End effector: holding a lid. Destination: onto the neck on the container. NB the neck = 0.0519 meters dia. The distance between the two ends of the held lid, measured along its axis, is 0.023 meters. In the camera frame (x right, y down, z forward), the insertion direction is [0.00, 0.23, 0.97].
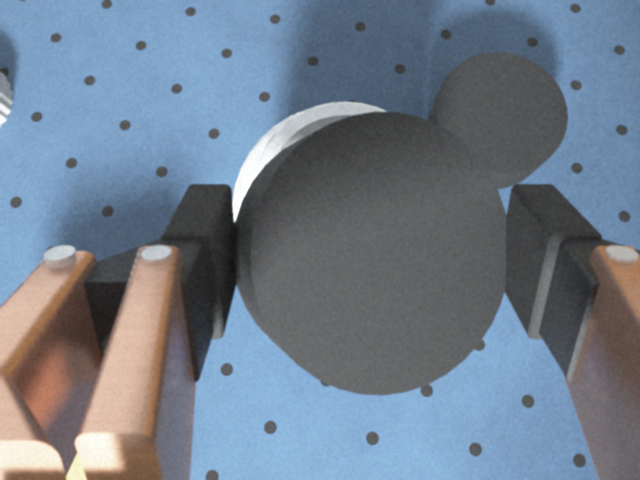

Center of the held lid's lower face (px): (349, 248)
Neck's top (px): (346, 185)
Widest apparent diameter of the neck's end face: 179 px
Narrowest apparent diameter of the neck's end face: 169 px
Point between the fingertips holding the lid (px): (369, 232)
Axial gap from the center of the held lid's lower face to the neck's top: 15.4 mm
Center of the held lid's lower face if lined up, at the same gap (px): (348, 165)
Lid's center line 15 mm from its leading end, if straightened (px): (353, 234)
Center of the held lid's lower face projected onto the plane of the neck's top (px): (346, 260)
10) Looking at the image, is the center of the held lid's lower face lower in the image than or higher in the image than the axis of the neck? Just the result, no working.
Lower
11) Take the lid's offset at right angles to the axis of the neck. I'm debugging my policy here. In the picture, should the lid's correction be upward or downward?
Upward
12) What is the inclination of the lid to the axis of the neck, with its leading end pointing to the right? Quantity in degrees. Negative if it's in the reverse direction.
-18
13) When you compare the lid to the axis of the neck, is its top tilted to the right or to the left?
Right
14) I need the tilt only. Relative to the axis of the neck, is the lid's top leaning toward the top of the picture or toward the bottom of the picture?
Down
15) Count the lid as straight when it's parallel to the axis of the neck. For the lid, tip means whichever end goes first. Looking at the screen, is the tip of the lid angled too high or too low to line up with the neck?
Too high
